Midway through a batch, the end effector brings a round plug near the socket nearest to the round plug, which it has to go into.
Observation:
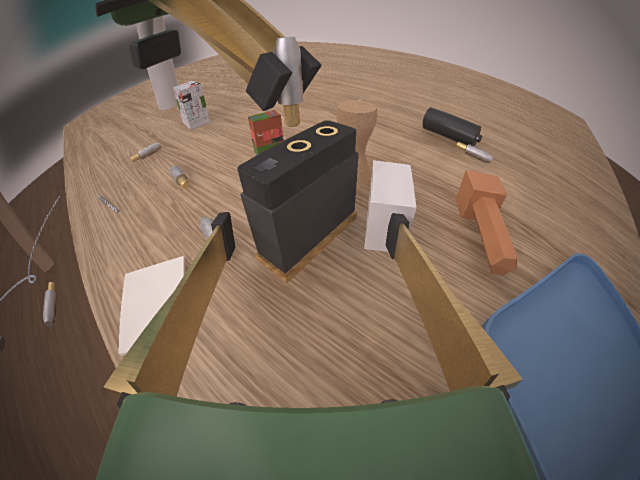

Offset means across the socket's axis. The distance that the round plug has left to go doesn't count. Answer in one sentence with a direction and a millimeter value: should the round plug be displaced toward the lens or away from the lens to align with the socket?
It should be displaced 2.8 mm toward the lens.
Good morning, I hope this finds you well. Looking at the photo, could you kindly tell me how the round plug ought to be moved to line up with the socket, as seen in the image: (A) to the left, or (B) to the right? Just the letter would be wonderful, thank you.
B
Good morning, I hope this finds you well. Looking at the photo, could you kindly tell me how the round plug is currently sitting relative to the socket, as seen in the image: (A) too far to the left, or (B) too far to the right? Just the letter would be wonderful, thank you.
A
